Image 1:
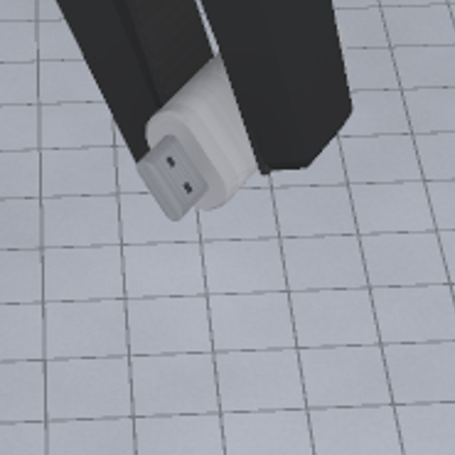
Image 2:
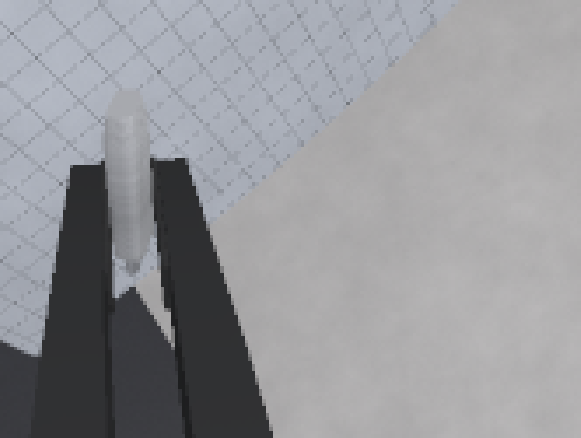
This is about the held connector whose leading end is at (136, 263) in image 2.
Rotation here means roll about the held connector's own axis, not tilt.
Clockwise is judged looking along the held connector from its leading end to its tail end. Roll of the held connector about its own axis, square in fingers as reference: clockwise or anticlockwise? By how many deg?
18 deg anticlockwise
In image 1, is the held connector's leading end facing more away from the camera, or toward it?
Toward
